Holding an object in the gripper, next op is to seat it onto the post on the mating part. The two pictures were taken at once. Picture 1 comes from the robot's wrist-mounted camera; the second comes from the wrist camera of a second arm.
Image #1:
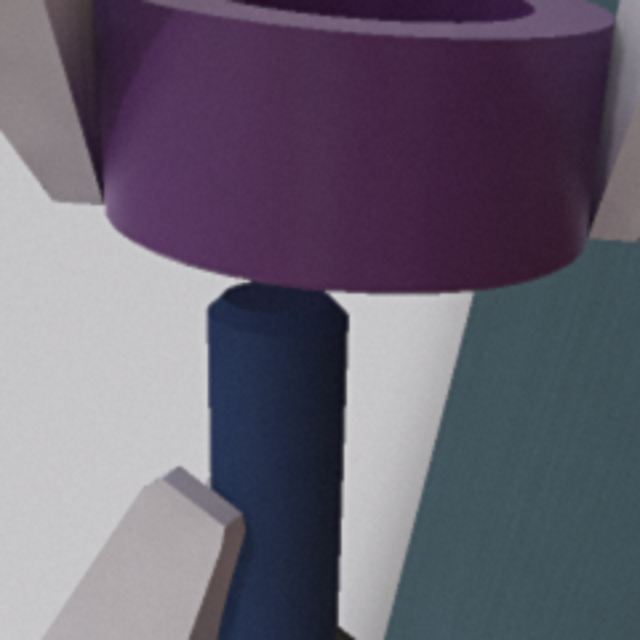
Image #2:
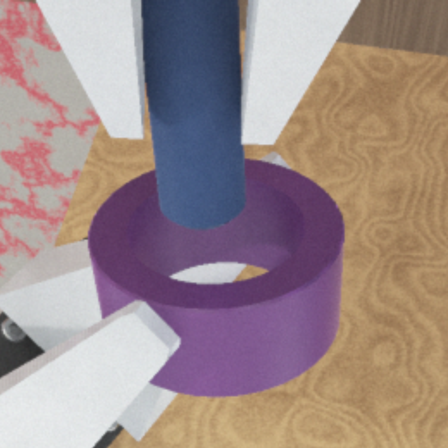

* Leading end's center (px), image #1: (348, 223)
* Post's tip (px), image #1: (278, 297)
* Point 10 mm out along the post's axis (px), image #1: (279, 134)
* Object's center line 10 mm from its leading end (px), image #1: (355, 48)
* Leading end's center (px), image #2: (216, 226)
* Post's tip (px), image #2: (203, 210)
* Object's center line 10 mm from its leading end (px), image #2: (220, 295)
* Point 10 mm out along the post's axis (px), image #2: (209, 284)
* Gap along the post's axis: 5.3 mm
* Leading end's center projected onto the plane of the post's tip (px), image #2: (213, 186)
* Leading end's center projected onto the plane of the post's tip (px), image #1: (346, 307)

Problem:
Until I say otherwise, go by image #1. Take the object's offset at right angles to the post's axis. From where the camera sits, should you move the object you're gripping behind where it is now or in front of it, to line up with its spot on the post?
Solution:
Behind

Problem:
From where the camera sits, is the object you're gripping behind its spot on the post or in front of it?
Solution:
In front

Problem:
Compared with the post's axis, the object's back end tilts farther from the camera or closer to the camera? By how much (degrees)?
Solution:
0°

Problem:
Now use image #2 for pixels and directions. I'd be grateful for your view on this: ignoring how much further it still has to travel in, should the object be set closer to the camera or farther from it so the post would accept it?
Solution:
closer

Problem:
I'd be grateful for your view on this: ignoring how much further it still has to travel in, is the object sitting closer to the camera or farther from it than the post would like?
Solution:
farther
